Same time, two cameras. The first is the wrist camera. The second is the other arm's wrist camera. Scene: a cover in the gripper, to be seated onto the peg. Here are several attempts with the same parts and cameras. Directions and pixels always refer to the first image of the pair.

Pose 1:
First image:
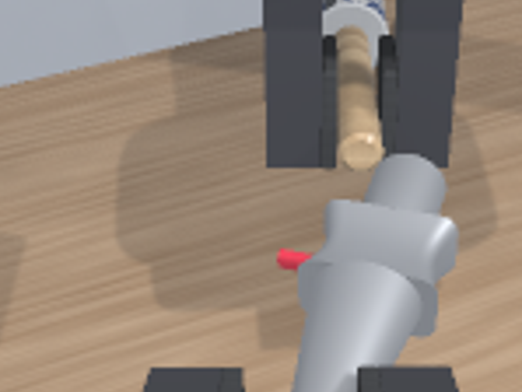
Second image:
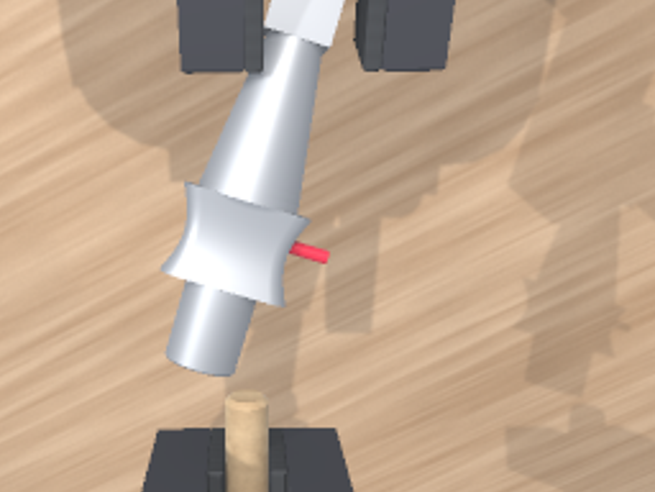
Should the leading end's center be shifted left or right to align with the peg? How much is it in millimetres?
Left, 6.5 mm

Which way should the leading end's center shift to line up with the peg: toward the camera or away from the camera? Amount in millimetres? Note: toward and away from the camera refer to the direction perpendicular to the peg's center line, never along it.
Toward, 3.3 mm
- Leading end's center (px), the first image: (410, 182)

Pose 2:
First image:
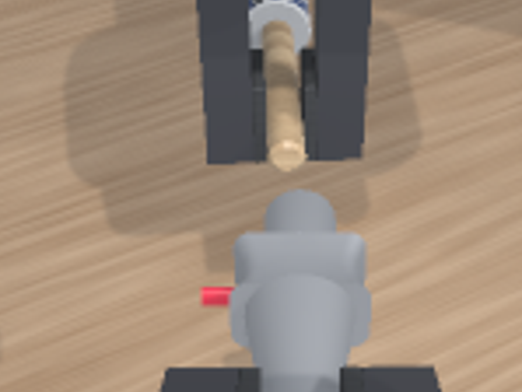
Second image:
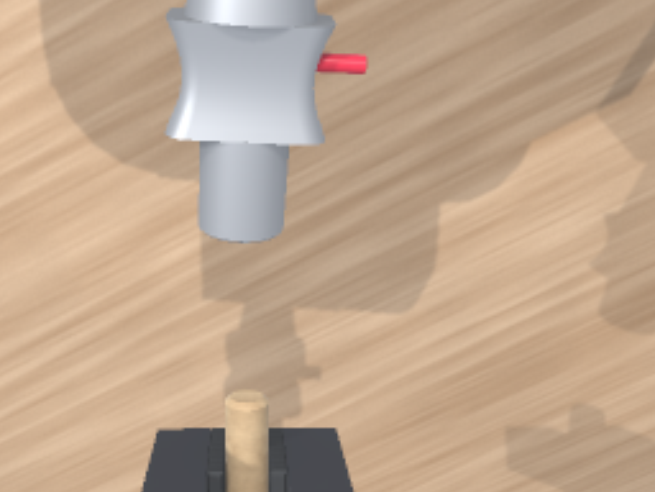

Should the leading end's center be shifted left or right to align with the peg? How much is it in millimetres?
Left, 1.2 mm

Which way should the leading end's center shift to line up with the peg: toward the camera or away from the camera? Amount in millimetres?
Away, 8.3 mm
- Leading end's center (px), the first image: (299, 219)

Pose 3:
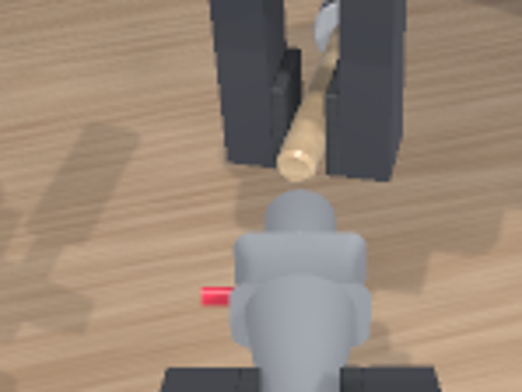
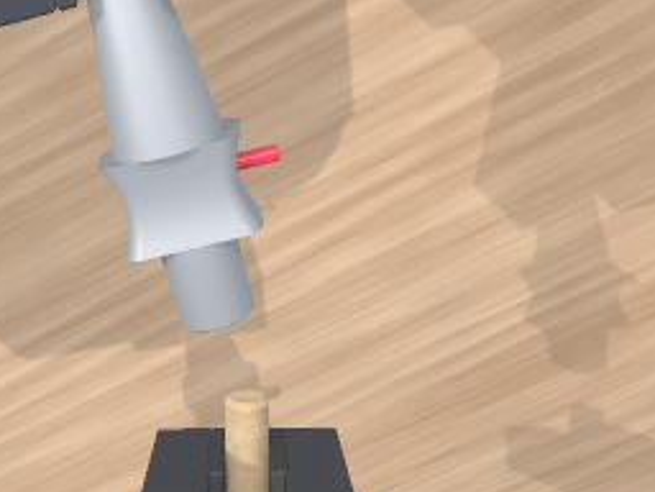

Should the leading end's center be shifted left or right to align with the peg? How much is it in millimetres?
Left, 3.6 mm

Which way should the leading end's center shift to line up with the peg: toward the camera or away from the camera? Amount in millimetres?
Away, 1.7 mm
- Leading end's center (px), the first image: (299, 219)

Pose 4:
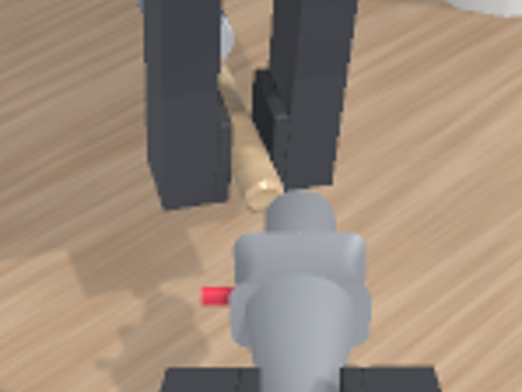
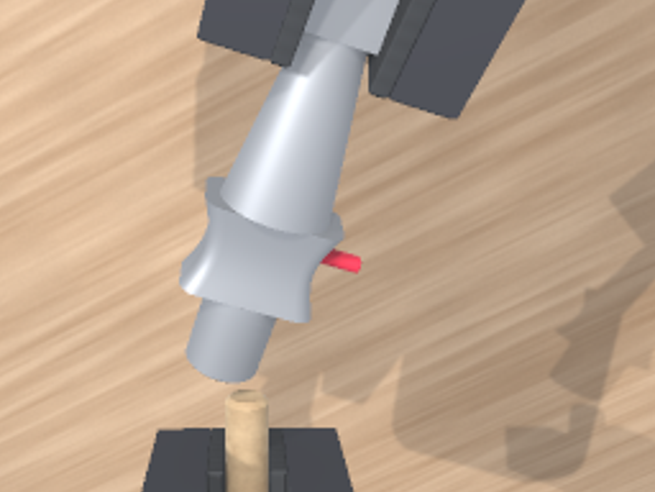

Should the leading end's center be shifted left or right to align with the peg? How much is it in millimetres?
Left, 3.5 mm

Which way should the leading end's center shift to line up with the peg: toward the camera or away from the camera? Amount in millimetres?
Toward, 1.3 mm
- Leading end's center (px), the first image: (299, 219)
